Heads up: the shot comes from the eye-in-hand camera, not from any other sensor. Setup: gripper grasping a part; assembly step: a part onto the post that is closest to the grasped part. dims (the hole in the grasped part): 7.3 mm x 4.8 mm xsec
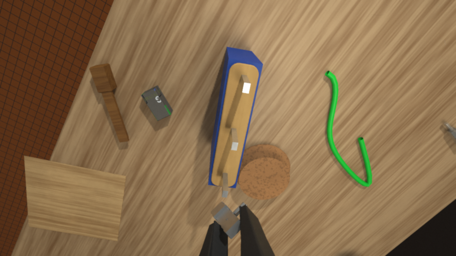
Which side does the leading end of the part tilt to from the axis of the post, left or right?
Left
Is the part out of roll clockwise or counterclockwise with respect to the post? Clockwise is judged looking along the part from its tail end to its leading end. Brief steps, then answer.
Across its leading end, its midline runs from (214, 216) to (225, 205)
Matched to the post, that would run from (219, 219) to (220, 202)
So it's rolled about 42° clockwise
Answer: Clockwise
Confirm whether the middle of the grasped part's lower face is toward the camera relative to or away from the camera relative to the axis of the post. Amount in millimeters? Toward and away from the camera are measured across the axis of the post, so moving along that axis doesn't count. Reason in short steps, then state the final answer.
Leading end at (220, 210), post at (225, 194)
Gap along the axis ≈ 18.4 mm
Pushed straight on, it lands at (220, 194)
Its miss has a component of 0.6 px away from the camera
Scale that way ≈ 0.98 px/mm
Offset = 0.6 / 0.98 = 0.6 mm
Answer: Away, 0.6 mm
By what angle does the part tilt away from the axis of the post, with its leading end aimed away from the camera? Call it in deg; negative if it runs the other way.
32
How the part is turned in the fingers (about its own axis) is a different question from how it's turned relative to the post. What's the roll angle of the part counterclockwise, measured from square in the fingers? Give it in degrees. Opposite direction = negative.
7
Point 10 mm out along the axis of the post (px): (225, 202)
